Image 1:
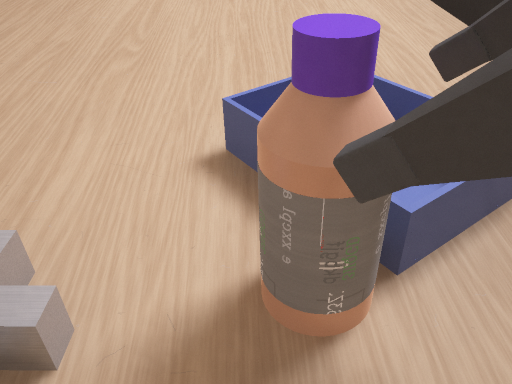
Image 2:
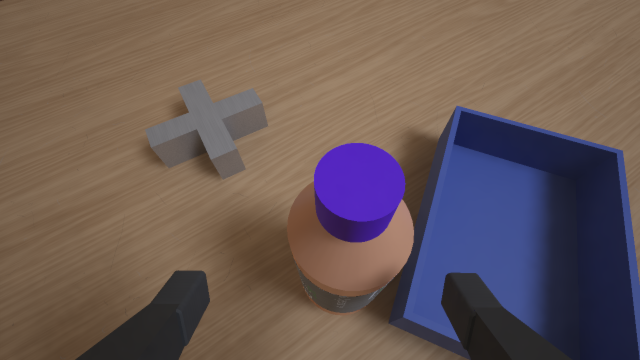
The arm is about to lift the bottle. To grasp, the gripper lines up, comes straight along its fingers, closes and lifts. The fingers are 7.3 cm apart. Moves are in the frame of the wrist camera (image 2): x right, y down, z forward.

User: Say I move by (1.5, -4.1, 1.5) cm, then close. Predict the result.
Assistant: It's held firmly, and lifts cleanly.

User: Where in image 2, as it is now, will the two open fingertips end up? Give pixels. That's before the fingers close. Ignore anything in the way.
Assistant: (264, 160) and (465, 160)

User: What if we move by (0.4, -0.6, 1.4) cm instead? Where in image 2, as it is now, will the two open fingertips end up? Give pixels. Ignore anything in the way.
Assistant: (233, 254) and (435, 256)

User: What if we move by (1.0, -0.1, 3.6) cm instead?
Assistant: (262, 254) and (429, 255)

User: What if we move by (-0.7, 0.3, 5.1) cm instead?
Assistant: (233, 253) and (383, 254)

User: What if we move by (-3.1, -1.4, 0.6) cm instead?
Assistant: (123, 238) and (340, 240)
